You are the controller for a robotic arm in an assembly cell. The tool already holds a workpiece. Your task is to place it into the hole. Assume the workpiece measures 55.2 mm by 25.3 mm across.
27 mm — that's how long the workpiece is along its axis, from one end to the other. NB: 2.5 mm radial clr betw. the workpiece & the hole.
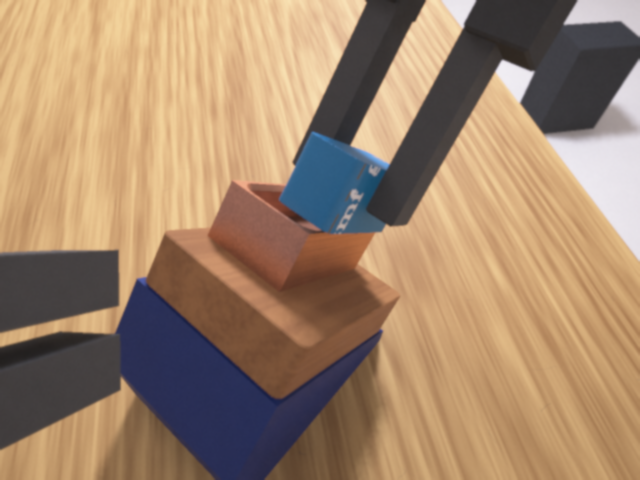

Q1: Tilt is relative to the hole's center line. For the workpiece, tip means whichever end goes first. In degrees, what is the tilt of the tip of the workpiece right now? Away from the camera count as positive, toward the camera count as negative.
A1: -2°

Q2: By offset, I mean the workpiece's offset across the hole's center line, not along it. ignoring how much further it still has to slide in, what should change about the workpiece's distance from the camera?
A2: make it farther

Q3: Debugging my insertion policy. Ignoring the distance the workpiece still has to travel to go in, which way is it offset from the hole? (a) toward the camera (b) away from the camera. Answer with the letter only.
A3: a

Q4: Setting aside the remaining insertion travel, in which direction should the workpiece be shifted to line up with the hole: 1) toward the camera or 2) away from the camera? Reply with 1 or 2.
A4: 2

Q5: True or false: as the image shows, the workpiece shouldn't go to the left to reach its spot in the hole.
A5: False
